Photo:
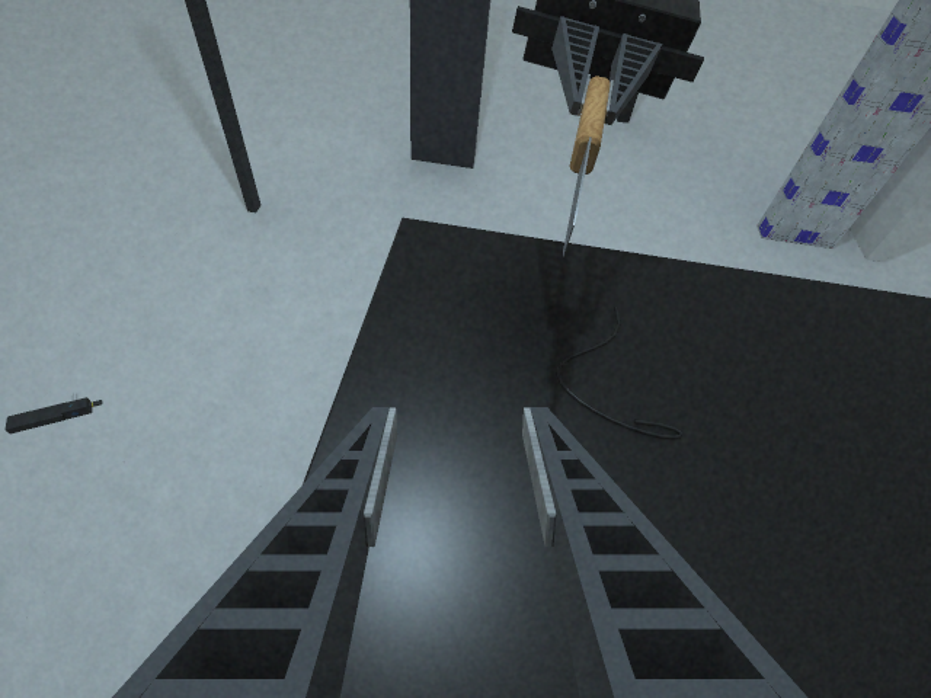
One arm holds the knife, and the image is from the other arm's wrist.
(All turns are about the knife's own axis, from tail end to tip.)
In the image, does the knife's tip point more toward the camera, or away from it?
Toward
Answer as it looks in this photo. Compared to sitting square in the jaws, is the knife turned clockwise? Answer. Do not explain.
No
